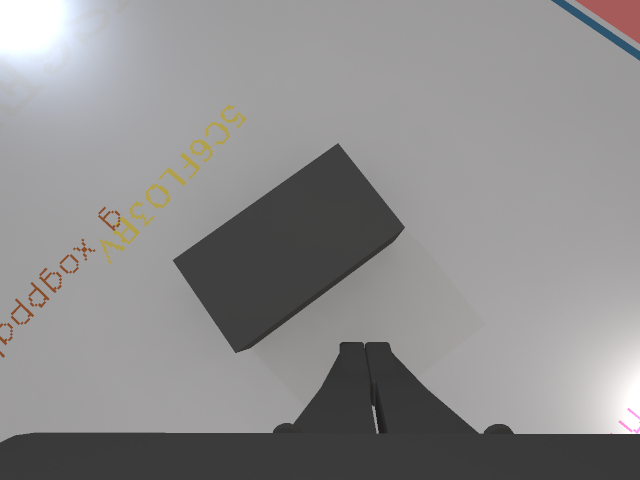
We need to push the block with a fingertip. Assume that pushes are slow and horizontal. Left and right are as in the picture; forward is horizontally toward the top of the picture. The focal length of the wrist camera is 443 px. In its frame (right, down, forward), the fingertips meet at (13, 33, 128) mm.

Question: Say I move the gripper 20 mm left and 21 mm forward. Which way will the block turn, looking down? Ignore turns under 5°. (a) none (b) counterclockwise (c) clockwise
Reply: c

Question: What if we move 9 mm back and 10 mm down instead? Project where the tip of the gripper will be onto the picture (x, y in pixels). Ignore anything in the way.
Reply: (362, 381)

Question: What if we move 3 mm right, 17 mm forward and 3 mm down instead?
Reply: (373, 295)
